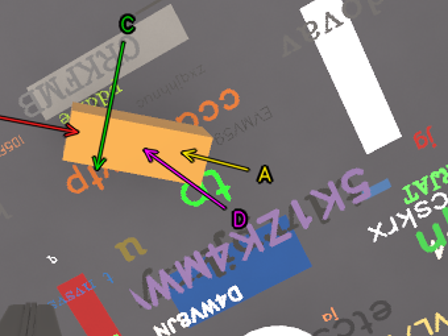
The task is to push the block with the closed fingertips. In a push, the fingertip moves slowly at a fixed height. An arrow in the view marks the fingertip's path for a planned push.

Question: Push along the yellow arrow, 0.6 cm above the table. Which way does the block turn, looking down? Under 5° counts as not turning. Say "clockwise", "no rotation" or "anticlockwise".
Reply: no rotation
